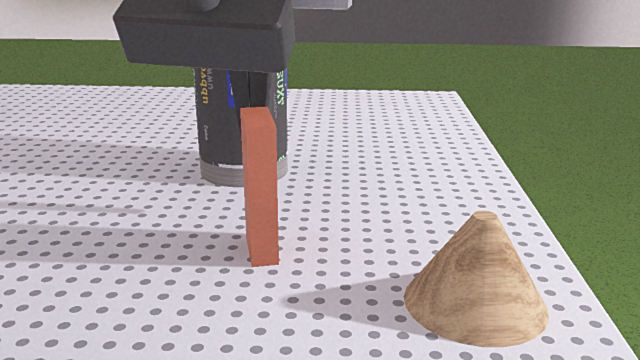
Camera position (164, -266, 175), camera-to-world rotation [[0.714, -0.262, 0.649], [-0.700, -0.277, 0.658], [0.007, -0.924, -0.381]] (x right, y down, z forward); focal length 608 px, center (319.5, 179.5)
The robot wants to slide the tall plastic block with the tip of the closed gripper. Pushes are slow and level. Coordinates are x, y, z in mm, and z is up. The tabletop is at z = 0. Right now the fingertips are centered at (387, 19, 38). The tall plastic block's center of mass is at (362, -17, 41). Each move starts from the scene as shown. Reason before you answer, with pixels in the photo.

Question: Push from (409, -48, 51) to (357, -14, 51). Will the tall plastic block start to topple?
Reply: Center of mass: (259, 186)
Path: (358, 163) to (249, 170)
The push is 51 mm up, and the edge of the base is 8 mm past the center of mass.
Tipping takes table friction over about 0.2, and most tables have more.
Answer: Yes

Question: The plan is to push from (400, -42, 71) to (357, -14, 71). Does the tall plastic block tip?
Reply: Center of mass: (259, 186)
Path: (339, 130) to (248, 135)
The push is 71 mm up, and the edge of the base is 8 mm past the center of mass.
Tipping takes table friction over about 0.1, and most tables have more.
Answer: Yes
